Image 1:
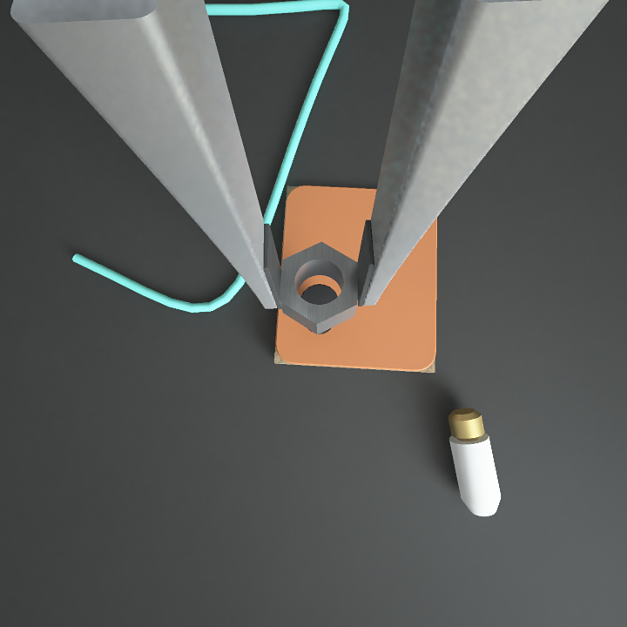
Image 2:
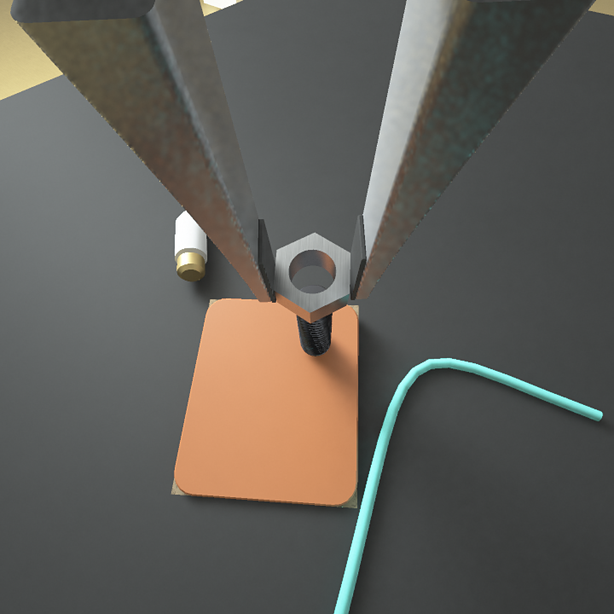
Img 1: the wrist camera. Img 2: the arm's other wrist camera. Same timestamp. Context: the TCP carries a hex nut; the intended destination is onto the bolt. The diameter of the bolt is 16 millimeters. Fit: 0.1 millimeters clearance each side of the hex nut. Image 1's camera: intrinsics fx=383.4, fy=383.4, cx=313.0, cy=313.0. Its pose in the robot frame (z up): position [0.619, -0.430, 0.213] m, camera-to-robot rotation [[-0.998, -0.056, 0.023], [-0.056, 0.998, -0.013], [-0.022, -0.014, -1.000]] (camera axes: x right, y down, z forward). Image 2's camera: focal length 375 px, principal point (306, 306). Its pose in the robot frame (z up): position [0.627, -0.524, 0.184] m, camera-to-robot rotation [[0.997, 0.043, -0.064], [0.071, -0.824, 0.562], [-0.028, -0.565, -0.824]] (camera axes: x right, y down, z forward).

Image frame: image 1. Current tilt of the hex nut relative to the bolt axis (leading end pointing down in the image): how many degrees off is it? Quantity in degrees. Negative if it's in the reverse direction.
9
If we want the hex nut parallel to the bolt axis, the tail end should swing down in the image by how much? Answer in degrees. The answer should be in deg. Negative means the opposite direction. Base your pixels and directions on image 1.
9
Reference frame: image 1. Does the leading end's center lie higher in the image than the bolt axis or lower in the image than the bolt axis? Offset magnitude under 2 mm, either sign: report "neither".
neither
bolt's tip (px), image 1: (319, 302)
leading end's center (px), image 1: (319, 295)
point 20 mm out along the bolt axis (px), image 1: (319, 291)
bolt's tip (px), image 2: (313, 300)
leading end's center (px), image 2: (312, 285)
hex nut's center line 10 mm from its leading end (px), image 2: (312, 275)
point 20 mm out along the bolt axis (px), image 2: (312, 275)
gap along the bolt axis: 12.7 mm
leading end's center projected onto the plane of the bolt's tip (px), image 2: (313, 300)
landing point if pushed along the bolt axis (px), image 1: (319, 302)
